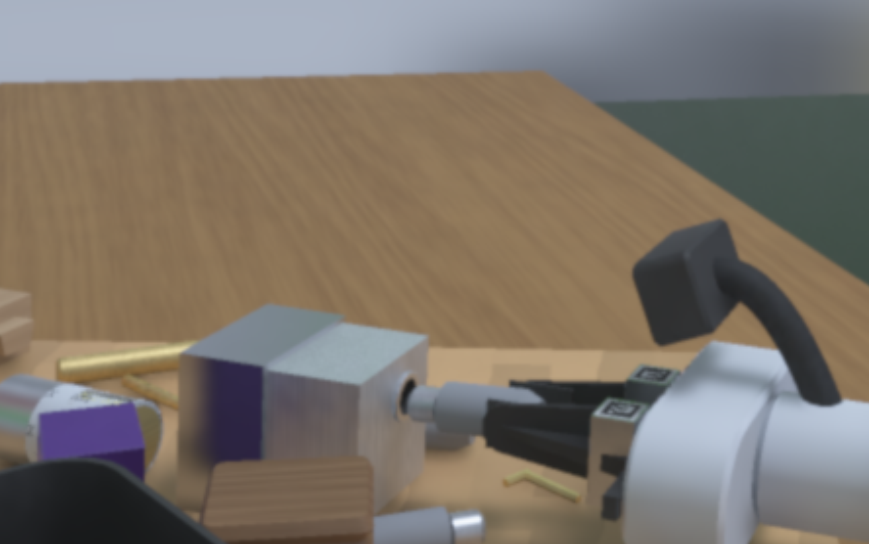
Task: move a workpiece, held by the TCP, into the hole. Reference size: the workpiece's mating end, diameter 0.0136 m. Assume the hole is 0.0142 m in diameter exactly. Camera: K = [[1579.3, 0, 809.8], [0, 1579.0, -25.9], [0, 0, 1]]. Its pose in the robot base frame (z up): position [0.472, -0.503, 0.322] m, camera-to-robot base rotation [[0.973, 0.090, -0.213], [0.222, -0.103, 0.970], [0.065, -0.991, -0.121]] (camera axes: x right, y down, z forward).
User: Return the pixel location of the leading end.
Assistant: [412, 403]

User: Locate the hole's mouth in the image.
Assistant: [408, 396]

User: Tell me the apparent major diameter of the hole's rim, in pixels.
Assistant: 38 px

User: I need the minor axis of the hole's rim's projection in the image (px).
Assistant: 15 px

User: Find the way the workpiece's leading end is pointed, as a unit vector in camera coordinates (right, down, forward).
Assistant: [-0.97, -0.04, 0.24]

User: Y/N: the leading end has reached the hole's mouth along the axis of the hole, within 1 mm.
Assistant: no

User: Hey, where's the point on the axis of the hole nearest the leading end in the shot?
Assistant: [418, 398]

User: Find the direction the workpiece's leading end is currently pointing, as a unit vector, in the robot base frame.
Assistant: [-1.00, 0.02, -0.06]

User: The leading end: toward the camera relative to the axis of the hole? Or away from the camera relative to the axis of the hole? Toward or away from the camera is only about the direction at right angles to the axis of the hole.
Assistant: toward

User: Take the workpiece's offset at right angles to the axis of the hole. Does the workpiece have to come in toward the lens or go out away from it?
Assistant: out

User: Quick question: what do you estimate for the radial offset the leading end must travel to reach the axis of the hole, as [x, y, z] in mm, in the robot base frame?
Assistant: [0.0, 5.0, 0.0]

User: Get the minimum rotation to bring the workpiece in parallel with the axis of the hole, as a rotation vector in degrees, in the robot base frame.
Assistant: [0, 3, 1]

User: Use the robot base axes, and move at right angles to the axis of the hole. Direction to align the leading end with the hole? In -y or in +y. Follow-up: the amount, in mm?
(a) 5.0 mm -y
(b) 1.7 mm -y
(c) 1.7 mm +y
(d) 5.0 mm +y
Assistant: d

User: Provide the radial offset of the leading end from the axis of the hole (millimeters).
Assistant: 5.0 mm

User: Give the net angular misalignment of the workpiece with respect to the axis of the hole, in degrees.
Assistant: 3 degrees
